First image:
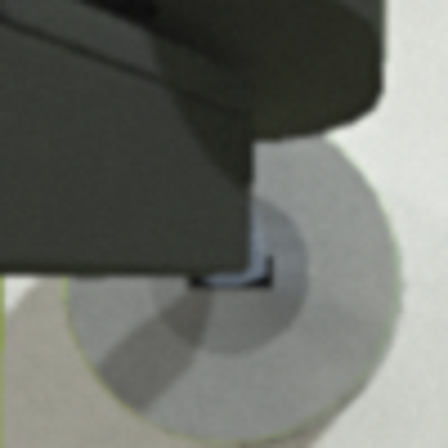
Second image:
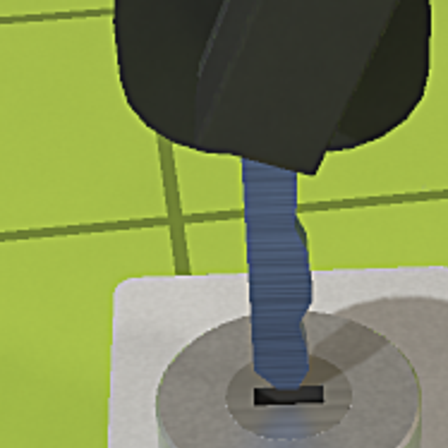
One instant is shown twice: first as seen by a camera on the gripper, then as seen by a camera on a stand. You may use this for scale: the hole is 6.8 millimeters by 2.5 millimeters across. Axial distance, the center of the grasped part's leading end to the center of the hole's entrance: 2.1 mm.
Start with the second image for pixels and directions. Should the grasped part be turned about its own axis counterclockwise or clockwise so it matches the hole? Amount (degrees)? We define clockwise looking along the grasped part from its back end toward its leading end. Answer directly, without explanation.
Counterclockwise, 1°
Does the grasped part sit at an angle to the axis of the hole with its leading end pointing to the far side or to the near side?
Far side
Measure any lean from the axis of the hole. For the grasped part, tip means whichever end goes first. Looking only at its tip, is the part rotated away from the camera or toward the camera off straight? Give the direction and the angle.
Away from the camera, 10°
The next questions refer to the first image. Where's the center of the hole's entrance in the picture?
(229, 272)
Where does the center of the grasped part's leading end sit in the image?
(227, 270)
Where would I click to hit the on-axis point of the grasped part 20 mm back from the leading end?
(197, 189)
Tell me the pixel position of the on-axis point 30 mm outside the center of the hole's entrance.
(173, 225)
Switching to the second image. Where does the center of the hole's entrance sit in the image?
(289, 395)
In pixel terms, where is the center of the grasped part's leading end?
(287, 380)
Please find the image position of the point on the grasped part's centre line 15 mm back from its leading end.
(283, 281)
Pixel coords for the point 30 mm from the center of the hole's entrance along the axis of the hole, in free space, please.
(282, 150)
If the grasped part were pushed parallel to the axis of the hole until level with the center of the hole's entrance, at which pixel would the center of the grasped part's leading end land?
(288, 395)
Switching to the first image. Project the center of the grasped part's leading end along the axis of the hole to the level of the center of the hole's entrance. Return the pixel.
(230, 272)
